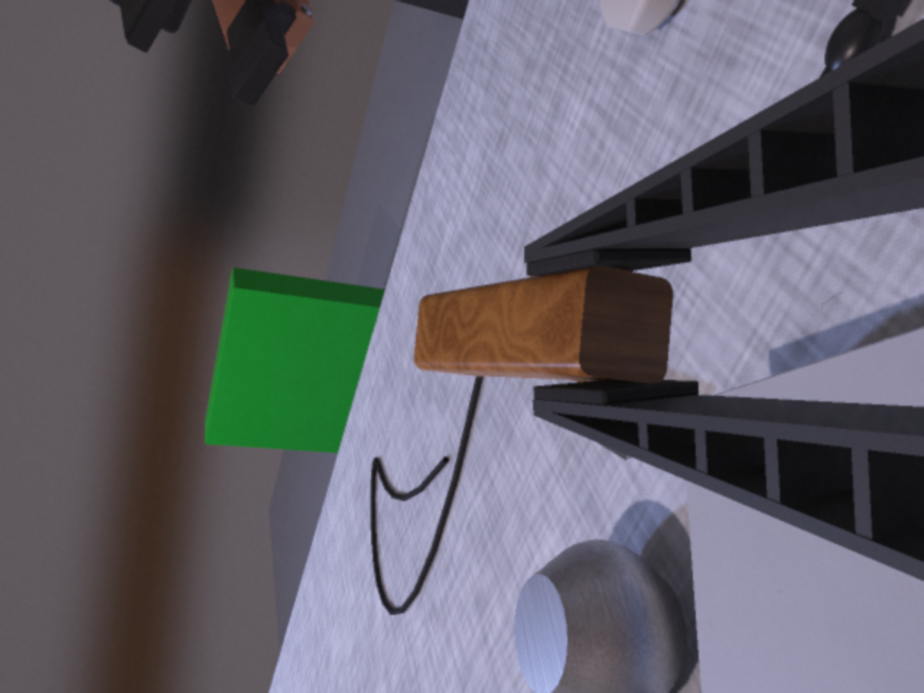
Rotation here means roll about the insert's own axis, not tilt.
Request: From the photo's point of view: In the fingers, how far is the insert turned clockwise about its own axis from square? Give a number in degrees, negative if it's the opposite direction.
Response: 10
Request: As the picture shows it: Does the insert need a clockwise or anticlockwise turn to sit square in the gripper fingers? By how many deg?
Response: Anticlockwise, 10°
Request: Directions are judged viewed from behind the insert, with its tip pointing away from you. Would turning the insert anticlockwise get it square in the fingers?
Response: Yes
